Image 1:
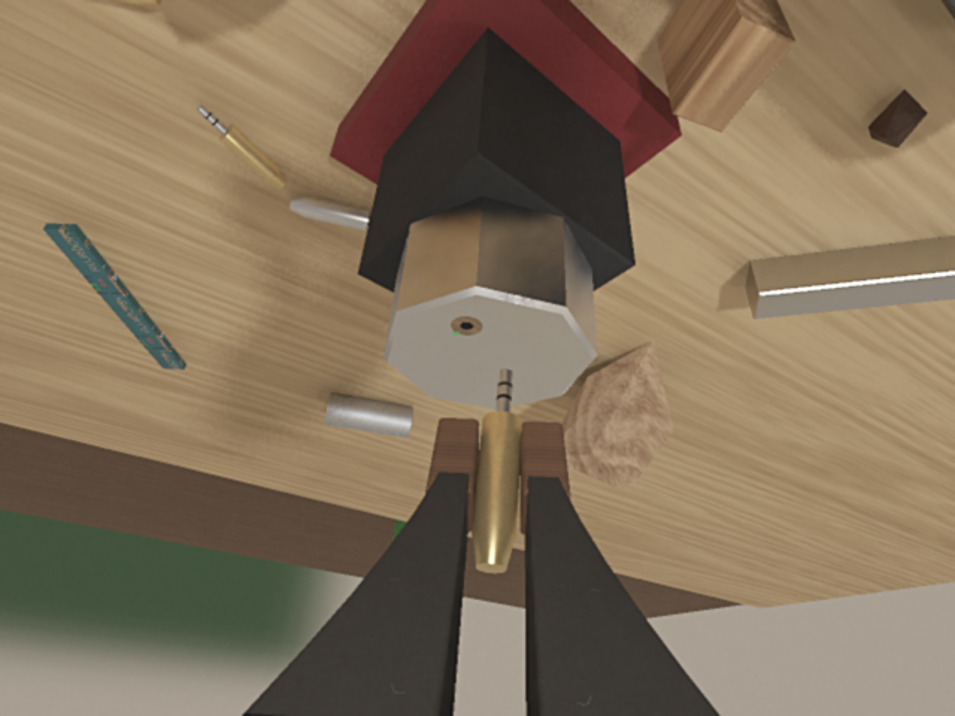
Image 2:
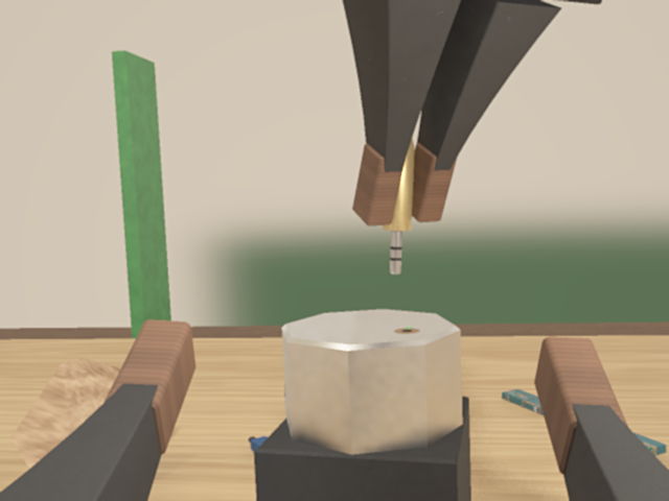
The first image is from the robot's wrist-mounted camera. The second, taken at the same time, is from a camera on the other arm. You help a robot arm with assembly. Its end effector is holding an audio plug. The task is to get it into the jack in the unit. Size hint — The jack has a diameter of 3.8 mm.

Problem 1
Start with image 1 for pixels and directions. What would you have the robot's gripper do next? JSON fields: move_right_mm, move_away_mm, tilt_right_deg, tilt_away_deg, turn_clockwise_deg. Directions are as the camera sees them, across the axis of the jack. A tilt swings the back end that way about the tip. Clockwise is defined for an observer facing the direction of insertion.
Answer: {"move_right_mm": -10.7, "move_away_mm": 12.9, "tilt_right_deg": 2, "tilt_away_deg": 4, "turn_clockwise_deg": 0}

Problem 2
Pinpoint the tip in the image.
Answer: [506, 371]

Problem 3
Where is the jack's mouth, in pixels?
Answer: [466, 325]

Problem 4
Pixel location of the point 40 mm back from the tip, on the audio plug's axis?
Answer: [493, 536]

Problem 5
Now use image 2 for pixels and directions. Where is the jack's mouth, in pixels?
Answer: [407, 331]

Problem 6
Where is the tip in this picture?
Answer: [395, 273]

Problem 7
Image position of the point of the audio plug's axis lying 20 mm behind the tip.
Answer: [397, 209]

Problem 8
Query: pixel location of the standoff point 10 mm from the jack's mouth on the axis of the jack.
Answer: [406, 302]

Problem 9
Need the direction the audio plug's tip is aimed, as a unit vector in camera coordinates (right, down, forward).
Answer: [-0.02, 0.99, 0.15]

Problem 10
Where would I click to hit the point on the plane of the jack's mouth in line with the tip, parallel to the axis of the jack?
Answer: [397, 342]

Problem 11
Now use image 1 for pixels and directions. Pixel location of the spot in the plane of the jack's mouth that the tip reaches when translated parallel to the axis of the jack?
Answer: [508, 298]
